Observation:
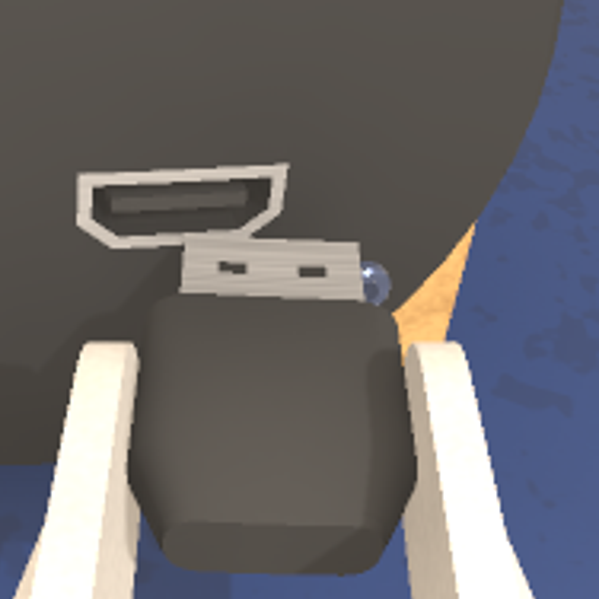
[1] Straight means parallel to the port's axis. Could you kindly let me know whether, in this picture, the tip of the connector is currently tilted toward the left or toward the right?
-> The tip is tilted toward the right.
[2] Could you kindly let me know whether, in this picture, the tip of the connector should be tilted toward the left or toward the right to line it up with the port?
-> The tip should be tilted toward the left.
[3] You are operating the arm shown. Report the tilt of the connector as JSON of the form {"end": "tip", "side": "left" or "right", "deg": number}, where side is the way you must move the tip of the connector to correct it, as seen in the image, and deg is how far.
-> {"end": "tip", "side": "left", "deg": 15}
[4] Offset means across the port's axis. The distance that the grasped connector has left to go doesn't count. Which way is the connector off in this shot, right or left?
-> It's off to the right.
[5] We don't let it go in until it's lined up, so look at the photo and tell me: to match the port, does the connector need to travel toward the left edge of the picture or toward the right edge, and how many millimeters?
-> Toward the left edge, 5.0 mm
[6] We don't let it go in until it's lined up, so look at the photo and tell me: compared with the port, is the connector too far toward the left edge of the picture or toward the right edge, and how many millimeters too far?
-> Toward the right edge, 5.0 mm
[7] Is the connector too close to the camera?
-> No.
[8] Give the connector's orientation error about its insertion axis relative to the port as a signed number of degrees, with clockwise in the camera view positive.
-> -3°
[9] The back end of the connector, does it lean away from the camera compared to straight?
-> No
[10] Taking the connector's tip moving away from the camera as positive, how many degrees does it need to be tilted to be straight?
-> -6°
